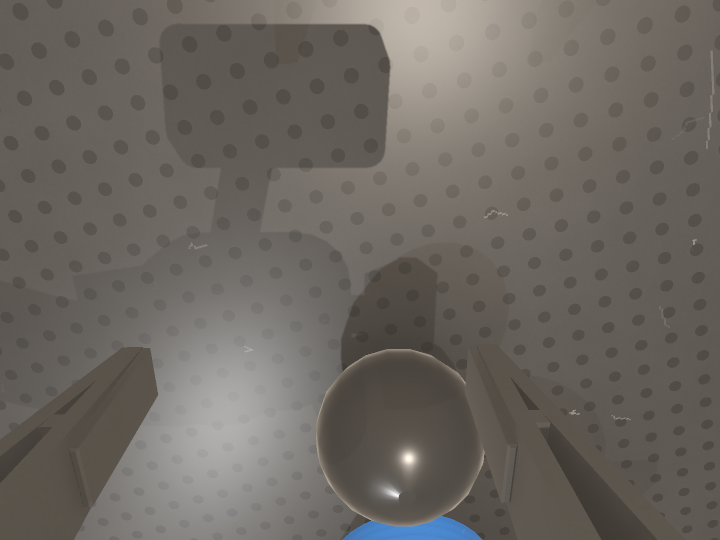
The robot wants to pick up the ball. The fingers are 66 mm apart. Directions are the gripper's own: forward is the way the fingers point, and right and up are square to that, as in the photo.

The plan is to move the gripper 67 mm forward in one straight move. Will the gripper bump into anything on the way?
No.

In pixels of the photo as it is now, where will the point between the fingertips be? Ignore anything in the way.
(326, 259)

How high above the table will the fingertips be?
10 mm

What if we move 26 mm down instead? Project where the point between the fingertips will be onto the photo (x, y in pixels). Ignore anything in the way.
(315, 466)

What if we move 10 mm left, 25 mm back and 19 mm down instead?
(246, 536)

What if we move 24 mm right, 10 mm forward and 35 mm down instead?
(414, 466)

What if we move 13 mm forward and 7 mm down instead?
(316, 365)

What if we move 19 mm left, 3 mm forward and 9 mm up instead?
(218, 328)

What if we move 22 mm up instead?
(306, 271)
